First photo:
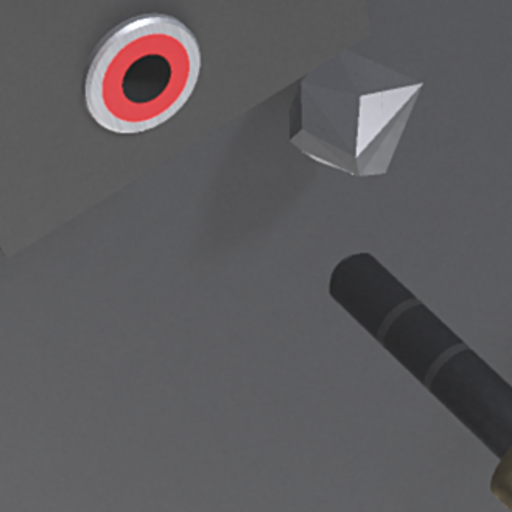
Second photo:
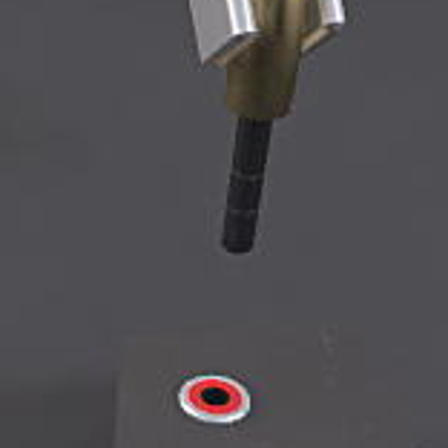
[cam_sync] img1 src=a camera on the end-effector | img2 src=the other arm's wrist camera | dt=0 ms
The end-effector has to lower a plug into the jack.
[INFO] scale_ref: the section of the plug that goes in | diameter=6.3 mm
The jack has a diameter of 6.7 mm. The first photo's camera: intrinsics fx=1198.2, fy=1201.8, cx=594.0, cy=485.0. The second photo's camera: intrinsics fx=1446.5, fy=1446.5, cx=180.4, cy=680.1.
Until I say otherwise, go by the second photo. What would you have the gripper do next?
It's lined up and straight, so guide it straight in.
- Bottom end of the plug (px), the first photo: [346, 270]
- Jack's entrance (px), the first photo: [146, 78]
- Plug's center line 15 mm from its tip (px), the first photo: [437, 357]
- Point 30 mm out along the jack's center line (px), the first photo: [308, 233]
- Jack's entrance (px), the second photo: [215, 396]
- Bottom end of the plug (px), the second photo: [236, 247]
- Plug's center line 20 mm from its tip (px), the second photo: [250, 153]
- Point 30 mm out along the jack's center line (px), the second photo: [232, 277]
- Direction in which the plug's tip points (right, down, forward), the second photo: [-0.10, 0.64, 0.76]
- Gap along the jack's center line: 36.6 mm
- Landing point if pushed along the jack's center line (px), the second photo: [215, 396]
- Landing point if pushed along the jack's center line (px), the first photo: [146, 78]
